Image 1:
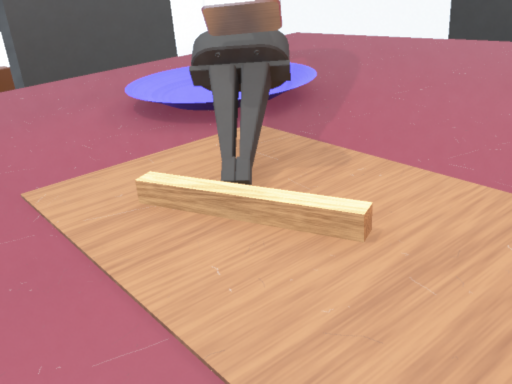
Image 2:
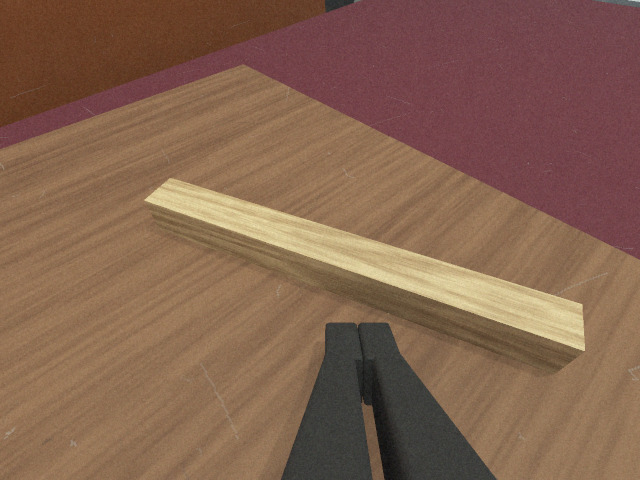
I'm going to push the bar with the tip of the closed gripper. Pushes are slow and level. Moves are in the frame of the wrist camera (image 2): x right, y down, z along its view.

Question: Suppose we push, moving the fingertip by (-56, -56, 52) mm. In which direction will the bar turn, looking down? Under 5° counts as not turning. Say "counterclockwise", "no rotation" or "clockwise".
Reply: clockwise
